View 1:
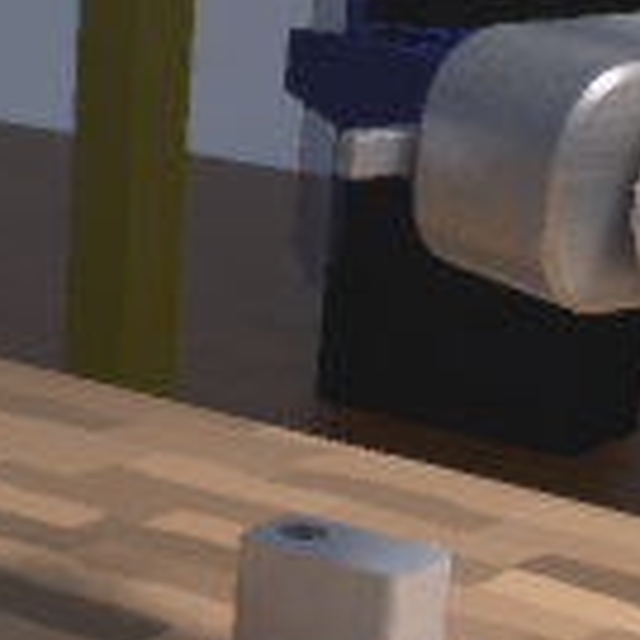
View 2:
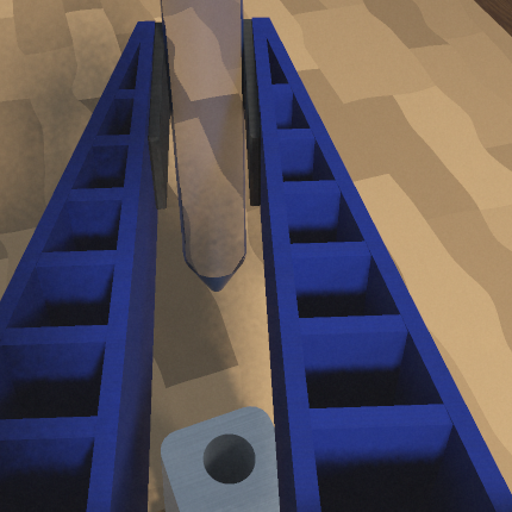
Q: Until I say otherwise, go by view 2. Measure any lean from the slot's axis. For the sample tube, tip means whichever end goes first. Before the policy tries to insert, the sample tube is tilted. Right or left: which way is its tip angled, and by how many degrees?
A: Right, 2 degrees

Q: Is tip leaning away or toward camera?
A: away

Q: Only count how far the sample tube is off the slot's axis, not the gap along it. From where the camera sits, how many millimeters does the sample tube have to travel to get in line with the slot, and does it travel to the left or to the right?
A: 3 mm, to the right
